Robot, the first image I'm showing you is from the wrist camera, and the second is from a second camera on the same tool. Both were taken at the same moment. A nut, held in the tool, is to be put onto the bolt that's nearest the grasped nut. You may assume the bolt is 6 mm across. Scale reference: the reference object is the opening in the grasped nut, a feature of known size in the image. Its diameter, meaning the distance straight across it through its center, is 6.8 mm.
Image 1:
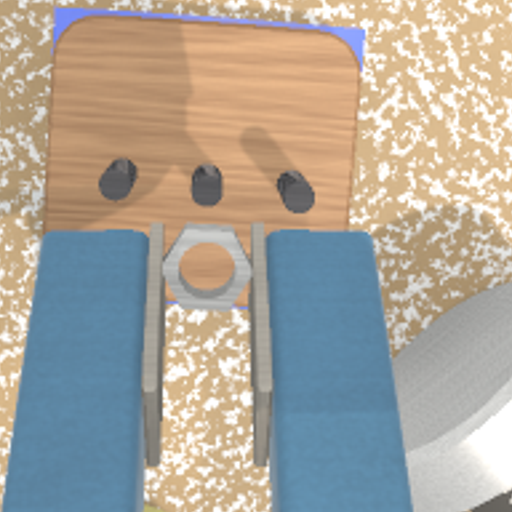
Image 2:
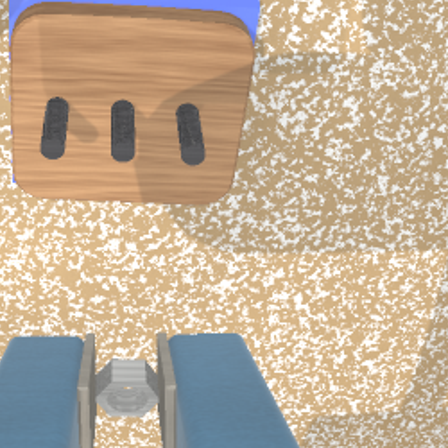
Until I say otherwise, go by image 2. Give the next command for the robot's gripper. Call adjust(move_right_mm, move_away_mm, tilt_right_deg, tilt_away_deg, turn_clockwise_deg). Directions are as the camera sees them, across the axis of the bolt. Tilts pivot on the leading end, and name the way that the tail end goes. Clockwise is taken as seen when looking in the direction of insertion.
adjust(0.0, 0.1, 0, 0, 0)

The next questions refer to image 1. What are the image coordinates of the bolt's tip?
(207, 191)

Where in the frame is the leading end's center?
(206, 262)

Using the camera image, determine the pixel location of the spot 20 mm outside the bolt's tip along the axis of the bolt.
(207, 207)

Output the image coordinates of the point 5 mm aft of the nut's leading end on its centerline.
(206, 270)

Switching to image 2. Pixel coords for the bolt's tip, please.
(123, 152)

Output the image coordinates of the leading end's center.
(126, 376)

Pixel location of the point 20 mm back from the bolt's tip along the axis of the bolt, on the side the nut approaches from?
(124, 205)

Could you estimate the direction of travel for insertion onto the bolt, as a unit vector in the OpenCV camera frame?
[-0.03, -0.66, 0.75]

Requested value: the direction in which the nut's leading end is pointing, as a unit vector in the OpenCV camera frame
[-0.03, -0.66, 0.75]

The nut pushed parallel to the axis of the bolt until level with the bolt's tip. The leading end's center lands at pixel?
(123, 152)

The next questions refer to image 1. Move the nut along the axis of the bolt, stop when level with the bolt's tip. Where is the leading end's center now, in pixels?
(207, 191)
